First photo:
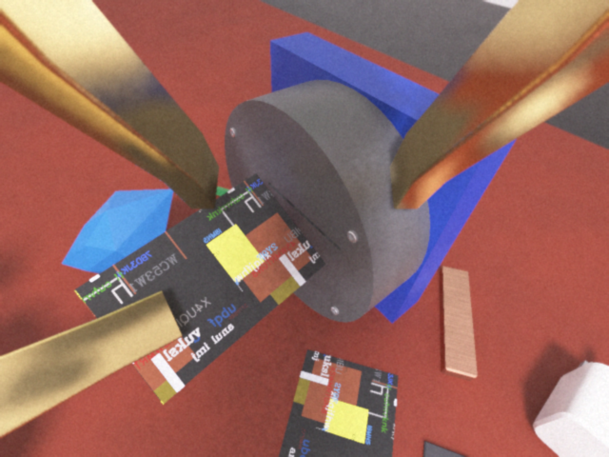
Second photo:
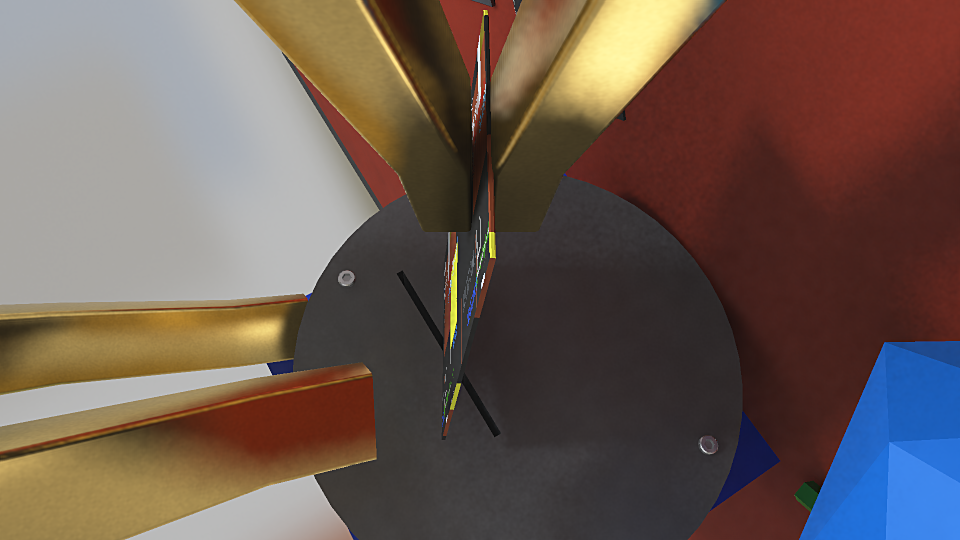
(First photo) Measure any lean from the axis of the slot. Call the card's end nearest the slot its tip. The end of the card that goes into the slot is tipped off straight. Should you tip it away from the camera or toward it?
away

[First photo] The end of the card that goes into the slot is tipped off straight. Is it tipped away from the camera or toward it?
toward

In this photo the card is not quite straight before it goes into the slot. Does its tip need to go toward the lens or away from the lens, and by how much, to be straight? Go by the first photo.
Away from the lens, 4°

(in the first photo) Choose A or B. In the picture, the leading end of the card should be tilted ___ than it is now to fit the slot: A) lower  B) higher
A

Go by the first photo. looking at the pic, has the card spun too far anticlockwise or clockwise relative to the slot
clockwise
